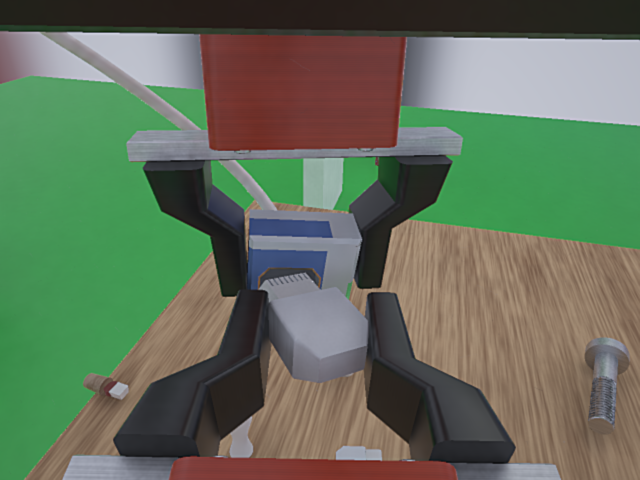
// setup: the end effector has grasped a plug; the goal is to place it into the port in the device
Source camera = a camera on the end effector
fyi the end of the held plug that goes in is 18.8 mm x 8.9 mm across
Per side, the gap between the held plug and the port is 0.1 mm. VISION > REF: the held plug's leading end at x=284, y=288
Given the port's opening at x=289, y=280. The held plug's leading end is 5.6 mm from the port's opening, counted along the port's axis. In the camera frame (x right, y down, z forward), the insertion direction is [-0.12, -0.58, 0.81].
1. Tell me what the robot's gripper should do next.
Tilt the plug's tail end 20° left and 6° farther from the camera, pivoting on its tip. Shift the plug 2 mm right and 2 mm farther from the camera. Then push it straight in.

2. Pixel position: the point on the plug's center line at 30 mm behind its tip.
x=330, y=347

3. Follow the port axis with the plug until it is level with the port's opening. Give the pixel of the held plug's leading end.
x=283, y=276
